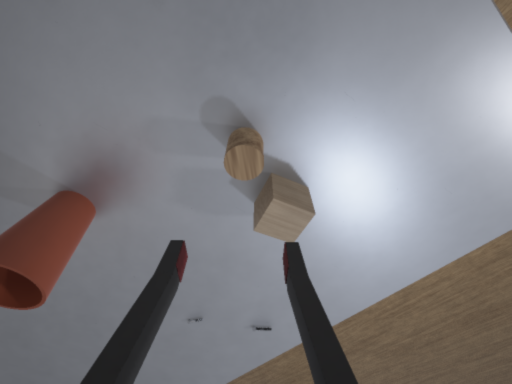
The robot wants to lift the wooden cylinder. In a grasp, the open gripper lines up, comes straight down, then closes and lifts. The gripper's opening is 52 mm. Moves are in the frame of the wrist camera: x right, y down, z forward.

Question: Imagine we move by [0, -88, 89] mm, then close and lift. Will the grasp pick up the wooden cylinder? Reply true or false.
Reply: false
